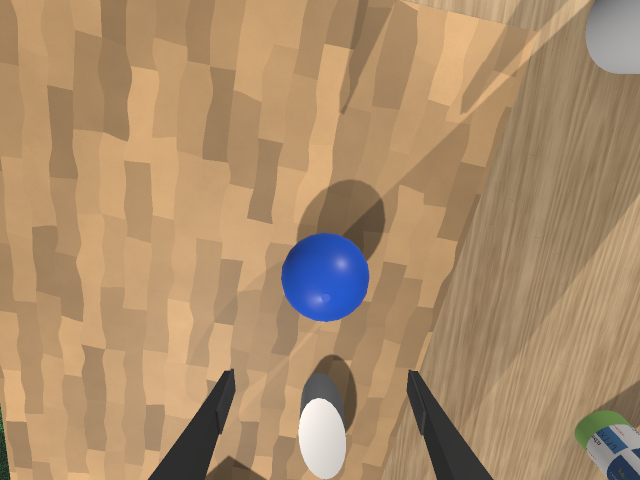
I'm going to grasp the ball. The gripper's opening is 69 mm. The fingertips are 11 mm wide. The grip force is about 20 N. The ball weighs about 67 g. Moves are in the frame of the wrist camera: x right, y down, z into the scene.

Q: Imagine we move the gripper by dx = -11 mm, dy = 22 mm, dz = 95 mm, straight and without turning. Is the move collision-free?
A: Yes.
